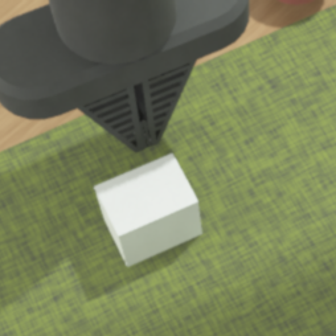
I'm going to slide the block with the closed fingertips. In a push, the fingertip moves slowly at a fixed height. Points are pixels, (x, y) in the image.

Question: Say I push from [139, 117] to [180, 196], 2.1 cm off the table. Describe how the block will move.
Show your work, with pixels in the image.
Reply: In the image, it goes mostly down.
The center of mass is at [149, 210].
The push's line passes right of the center of mass.
Pushing down, right of the center of mass, turns it clockwise.
Answer: It slides, and turns clockwise by about 35° (seen from above).
